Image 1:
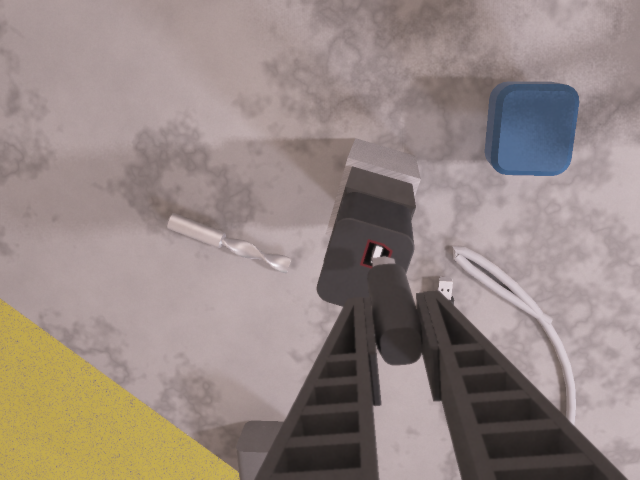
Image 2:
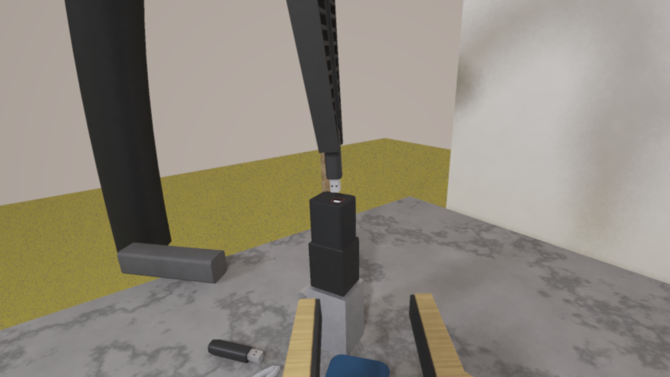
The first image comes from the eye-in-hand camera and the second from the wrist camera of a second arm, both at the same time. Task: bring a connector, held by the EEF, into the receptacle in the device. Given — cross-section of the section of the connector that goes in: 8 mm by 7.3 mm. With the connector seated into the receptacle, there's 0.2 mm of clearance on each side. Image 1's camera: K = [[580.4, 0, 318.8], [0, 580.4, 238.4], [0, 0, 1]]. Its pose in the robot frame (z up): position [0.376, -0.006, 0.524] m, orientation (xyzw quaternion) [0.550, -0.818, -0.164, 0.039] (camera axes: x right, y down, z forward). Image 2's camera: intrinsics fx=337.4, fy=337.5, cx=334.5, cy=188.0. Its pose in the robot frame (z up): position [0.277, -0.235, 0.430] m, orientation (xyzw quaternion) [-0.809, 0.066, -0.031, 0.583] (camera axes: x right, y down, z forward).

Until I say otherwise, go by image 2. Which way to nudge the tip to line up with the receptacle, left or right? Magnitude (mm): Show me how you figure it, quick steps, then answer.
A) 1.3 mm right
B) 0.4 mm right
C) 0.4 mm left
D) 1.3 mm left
Tip at (335, 190), receptacle at (337, 200)
Gap along the axis ≈ 9.2 mm
Pushed straight in, it lands at (335, 201)
Its miss has a component of 1.6 px left
Scale that way ≈ 1.21 px/mm
Offset = 1.6 / 1.21 = 1.3 mm
So: A
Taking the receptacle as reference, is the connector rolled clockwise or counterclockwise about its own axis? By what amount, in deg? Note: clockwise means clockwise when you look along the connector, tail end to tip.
counterclockwise, 22 deg
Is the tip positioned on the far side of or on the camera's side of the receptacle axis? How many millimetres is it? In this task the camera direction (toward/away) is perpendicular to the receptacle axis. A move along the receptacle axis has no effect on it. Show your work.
Image 2: tip at (335, 190), receptacle at (337, 200)
Image 1: tip at (383, 267), receptacle at (376, 255)
Let g be the gap along the axis, d the offset away from image 2's camera, and s the offset to the right in image 2
s ≈ -1.3 mm
In image 2 it looks 7.8 mm out along the axis: 0.94 g + 0.35 d = 7.8
In image 1 it looks 2.6 mm across the axis (right is positive): -0.96 d - 0.3 s = 2.6
Solving: g = 9.2 mm, d = -2.3 mm
So: camera's side, 2.3 mm
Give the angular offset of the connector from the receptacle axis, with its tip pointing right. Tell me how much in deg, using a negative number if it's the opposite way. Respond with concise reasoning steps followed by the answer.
Tip at (335, 190)
30 mm back along its center line: (332, 155)
If it were straight, that would be at (334, 154)
The difference has a component of 1.5 px left
At about 1.28 px/mm, that's 1.5 / 1.28 = 1.2 mm
Its tail end leans asin(1.2 / 30) = 2° that way, so its tip points right
So: 2
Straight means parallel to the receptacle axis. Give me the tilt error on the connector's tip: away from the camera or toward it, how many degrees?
Away from the camera, 5°
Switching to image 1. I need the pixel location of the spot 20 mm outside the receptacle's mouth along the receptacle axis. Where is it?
(375, 277)
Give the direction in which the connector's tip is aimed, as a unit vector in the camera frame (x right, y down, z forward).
[0.02, -0.33, 0.94]
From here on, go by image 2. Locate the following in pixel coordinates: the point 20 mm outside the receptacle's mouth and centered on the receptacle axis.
(336, 177)
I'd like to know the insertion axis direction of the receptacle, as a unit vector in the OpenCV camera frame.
[0.03, 0.95, 0.32]
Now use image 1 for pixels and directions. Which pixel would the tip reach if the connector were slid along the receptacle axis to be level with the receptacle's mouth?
(384, 258)
